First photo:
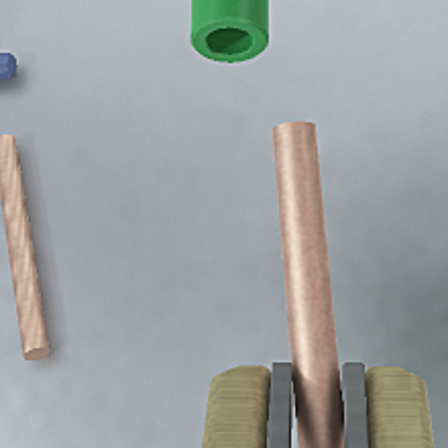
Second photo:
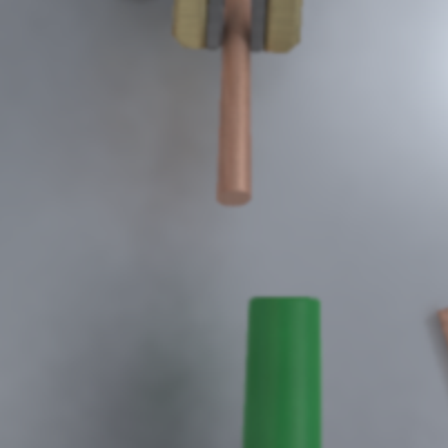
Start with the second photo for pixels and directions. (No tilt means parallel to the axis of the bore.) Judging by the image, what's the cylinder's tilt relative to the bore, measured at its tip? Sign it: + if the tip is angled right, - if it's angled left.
3°
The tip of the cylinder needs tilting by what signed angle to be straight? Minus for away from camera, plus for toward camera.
-16°
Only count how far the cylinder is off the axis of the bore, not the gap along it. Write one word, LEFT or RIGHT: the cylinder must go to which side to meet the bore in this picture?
RIGHT
